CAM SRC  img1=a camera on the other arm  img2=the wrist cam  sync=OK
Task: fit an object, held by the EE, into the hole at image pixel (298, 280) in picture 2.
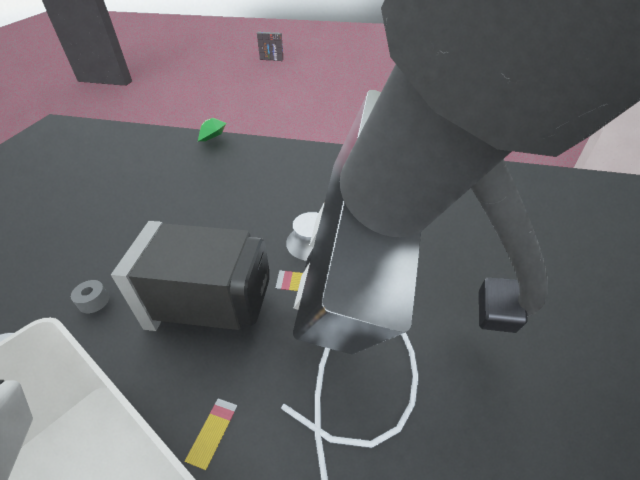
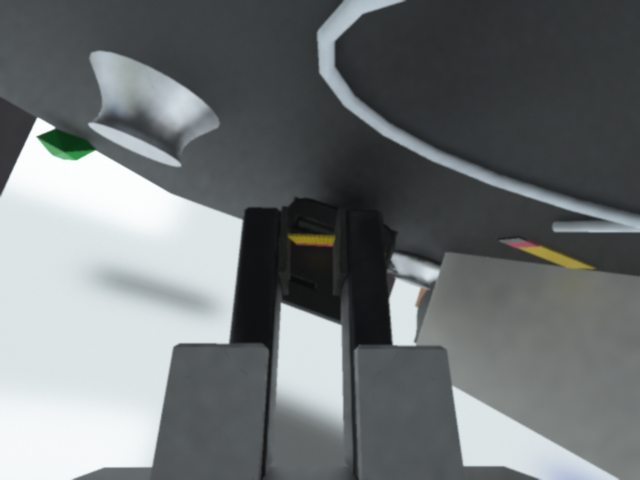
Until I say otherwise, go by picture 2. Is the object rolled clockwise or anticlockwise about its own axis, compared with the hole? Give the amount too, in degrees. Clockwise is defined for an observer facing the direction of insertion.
17 degrees anticlockwise
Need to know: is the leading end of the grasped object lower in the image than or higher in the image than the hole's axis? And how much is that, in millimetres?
14.3 mm higher
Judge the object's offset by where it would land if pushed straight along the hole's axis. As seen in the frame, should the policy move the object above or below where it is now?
Below
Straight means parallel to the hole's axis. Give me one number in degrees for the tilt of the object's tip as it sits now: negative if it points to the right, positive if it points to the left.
+2°
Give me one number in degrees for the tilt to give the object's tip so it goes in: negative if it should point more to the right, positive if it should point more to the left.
-2°
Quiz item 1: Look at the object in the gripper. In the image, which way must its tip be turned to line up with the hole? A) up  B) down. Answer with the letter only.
B
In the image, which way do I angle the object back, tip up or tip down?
Tip down
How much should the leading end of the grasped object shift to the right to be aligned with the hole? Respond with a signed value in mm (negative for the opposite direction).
-7.8
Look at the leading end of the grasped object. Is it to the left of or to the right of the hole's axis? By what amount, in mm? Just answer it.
7.8 mm right
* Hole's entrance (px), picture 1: [260, 260]
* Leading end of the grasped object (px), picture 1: [277, 279]
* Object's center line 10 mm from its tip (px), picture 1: [291, 280]
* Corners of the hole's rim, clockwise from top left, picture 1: [263, 251], [263, 253], [258, 269], [257, 267]
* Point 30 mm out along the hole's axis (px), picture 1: [302, 264]
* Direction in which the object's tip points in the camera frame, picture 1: [-0.98, -0.09, 0.16]
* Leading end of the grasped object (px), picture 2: [315, 244]
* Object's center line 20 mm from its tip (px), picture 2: [313, 240]
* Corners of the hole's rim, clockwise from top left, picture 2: [282, 271], [316, 284], [314, 289], [280, 277]
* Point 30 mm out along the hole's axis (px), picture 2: [288, 280]
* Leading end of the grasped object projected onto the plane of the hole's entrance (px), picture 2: [316, 247]
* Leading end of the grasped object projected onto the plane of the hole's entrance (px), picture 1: [262, 278]
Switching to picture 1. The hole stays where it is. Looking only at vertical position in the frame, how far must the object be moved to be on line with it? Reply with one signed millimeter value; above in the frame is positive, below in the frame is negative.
+12.4 mm
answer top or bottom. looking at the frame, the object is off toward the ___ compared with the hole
bottom
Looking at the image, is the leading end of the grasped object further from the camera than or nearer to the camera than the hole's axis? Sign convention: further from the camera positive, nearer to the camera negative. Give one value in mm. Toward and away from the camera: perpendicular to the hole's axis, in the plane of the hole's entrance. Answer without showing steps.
10.6
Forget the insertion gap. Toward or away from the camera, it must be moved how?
Toward the camera
